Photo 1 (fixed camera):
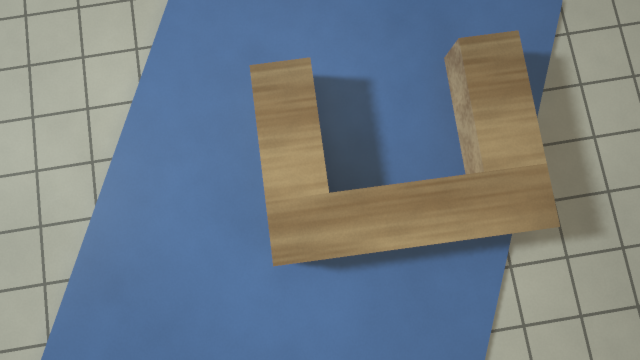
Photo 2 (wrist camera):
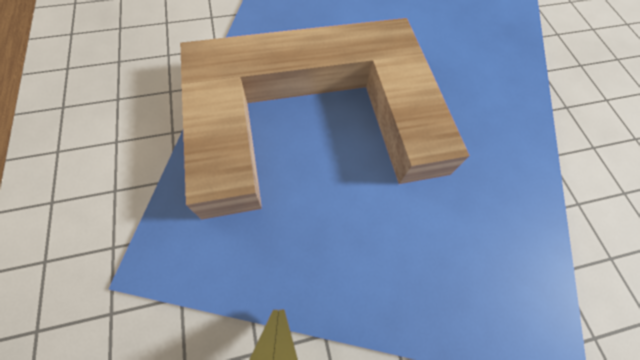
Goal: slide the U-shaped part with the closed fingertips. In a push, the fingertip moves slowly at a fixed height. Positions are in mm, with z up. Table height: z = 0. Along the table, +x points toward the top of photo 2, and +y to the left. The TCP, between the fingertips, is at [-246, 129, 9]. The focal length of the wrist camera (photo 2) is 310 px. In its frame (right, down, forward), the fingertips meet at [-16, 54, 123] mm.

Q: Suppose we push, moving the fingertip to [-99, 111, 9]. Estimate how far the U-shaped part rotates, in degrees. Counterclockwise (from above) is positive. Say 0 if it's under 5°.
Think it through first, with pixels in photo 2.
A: The push goes from [279, 315] to [323, 45].
In photo 2, it goes mostly up.
The center of mass is at [311, 95].
The push's line passes through the center of mass.
Pushing up, through the center of mass, slides it with almost no turn.
Answer: 0

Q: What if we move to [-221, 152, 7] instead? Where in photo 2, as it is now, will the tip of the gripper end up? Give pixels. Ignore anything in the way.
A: [227, 252]
